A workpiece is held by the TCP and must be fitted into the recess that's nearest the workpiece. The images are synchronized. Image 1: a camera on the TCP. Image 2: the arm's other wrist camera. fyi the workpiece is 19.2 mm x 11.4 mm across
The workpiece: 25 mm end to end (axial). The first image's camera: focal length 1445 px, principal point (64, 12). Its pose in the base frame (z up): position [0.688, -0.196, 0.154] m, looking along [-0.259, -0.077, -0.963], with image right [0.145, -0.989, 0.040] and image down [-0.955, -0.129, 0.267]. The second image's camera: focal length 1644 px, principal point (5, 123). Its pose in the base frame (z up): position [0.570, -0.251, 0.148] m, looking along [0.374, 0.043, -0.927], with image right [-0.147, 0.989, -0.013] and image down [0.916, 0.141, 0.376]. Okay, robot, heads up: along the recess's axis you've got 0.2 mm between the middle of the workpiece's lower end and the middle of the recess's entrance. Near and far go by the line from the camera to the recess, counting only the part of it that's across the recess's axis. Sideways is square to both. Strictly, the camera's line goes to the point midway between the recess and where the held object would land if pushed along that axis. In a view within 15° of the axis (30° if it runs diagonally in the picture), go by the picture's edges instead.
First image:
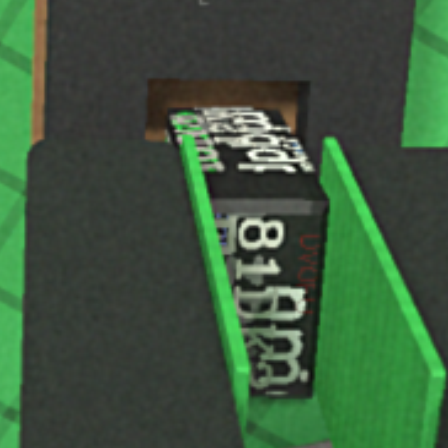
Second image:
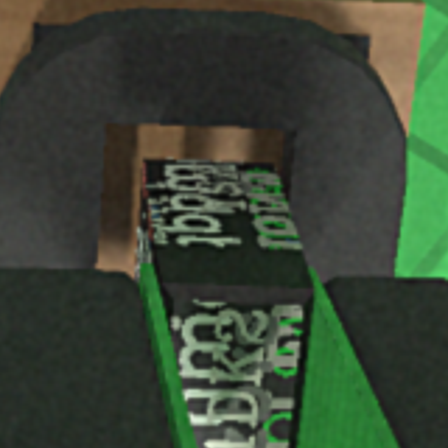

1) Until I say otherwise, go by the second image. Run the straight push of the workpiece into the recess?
Yes. It's lined up and straight, so guide it straight in.
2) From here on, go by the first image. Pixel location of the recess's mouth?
(222, 191)
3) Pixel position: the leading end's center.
(215, 191)
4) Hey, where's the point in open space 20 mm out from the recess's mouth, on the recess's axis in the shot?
(254, 276)
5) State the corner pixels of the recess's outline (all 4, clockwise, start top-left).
(147, 78), (310, 81), (293, 298), (137, 297)
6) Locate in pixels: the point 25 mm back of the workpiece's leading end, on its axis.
(258, 303)
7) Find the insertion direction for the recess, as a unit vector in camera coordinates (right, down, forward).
[-0.04, -0.27, 0.96]
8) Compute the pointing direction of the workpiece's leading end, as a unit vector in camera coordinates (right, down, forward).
[-0.05, -0.27, 0.96]
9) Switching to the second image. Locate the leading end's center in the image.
(198, 254)
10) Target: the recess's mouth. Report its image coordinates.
(190, 252)
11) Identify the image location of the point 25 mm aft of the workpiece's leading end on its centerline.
(228, 401)
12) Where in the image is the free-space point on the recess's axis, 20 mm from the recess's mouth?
(213, 367)
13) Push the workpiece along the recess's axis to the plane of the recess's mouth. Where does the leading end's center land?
(198, 253)
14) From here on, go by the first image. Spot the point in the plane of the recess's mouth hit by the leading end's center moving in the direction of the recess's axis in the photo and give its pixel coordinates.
(215, 191)
